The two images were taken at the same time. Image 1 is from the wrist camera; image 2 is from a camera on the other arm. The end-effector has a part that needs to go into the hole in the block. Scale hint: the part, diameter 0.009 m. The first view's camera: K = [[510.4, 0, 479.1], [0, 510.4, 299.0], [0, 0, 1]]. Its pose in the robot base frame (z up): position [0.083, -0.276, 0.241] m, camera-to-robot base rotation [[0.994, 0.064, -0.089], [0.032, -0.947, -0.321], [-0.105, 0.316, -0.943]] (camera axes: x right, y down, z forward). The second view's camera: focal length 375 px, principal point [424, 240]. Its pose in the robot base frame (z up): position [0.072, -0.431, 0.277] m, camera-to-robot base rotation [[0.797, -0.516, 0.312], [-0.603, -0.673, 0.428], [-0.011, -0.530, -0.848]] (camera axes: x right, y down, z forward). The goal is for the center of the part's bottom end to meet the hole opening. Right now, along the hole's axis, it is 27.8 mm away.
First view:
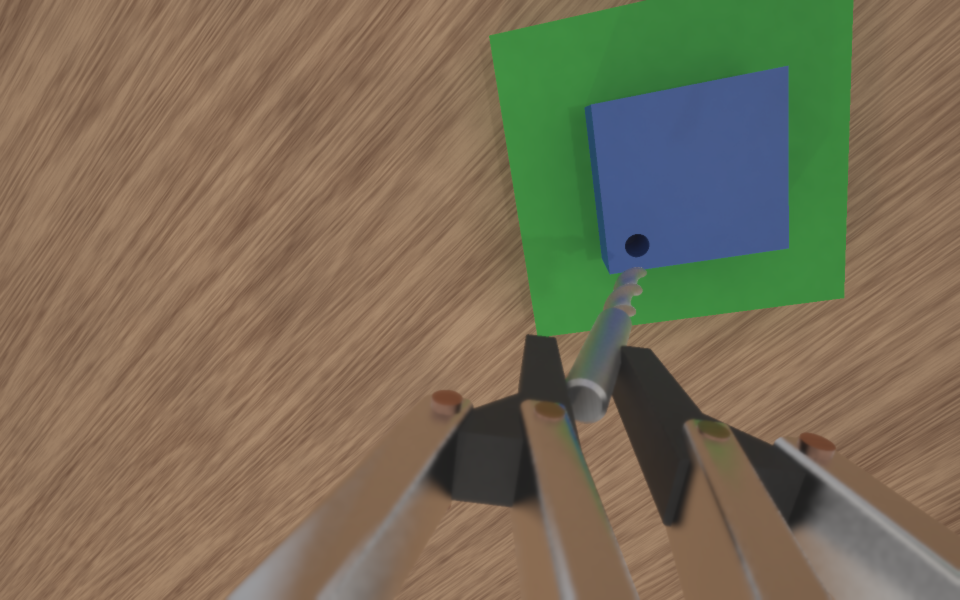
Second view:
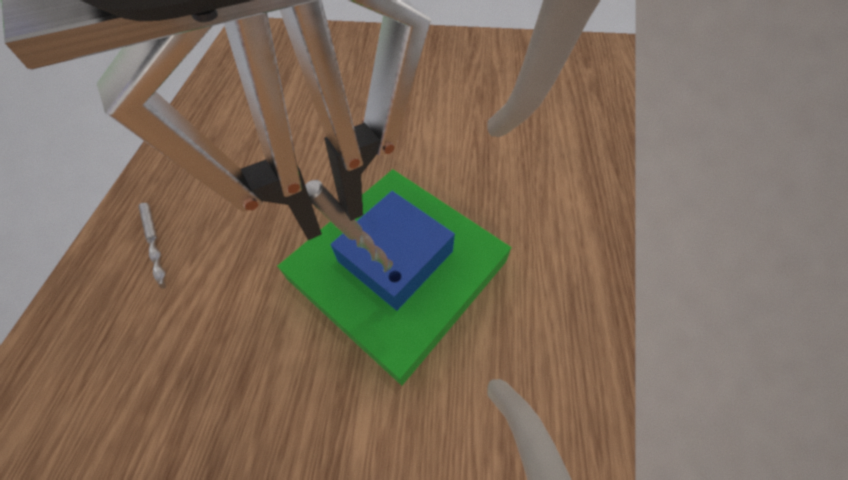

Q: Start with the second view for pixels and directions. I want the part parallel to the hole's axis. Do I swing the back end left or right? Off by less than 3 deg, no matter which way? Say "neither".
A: right
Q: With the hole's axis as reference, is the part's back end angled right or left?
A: left
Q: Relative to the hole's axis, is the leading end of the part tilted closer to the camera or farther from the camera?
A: farther
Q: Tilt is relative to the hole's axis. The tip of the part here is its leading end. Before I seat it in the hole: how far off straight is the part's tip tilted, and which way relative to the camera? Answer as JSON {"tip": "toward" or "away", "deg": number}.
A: {"tip": "away", "deg": 6}
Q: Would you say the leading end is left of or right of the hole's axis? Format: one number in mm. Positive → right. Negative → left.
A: -3.2
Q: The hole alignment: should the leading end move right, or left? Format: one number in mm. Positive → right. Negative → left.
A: +3.2
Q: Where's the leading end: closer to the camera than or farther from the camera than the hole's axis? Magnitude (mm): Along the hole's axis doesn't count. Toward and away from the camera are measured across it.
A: closer, 6.3 mm
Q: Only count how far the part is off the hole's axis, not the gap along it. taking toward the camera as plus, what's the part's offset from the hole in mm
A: +6.3 mm
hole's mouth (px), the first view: [637, 245]
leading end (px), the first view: [634, 273]
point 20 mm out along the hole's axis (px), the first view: [647, 257]
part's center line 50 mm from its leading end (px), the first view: [616, 317]
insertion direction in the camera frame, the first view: [0.11, -0.32, 0.94]
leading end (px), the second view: [388, 266]
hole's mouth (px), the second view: [394, 276]
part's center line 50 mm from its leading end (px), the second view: [358, 236]
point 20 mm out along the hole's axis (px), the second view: [392, 263]
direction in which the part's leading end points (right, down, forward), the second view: [0.23, 0.38, 0.89]
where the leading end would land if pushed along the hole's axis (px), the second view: [391, 285]
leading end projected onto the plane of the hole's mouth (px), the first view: [621, 255]
